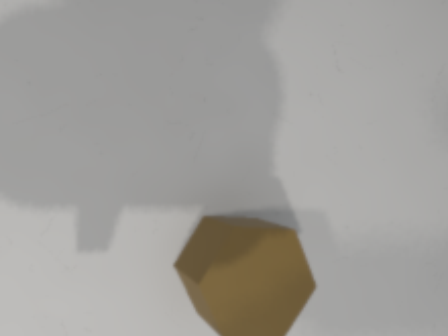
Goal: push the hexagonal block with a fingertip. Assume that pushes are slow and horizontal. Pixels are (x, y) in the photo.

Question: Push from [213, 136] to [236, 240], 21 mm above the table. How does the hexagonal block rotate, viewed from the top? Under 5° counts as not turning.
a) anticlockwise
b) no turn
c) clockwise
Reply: b
